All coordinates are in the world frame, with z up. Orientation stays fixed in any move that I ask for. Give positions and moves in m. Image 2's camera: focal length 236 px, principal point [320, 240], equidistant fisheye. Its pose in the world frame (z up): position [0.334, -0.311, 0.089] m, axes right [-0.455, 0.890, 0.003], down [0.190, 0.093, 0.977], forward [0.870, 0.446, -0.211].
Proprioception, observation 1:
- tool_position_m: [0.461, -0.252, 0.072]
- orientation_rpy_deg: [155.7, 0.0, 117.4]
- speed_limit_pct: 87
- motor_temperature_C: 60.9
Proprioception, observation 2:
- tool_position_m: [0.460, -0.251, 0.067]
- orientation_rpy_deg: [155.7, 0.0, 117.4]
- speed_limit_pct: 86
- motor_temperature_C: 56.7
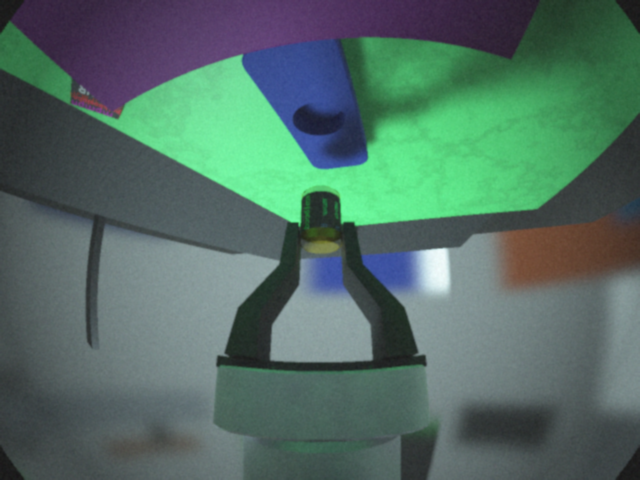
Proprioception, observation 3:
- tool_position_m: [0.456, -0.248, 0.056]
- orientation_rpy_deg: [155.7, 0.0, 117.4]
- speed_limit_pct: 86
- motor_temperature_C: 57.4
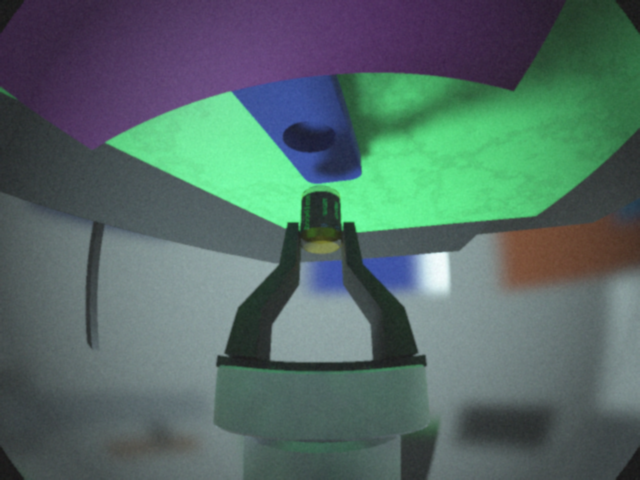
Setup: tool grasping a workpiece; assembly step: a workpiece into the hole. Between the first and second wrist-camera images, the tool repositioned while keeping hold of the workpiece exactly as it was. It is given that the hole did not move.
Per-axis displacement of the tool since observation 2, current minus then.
[-0.004, 0.003, -0.011]
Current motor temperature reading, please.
57.4 C
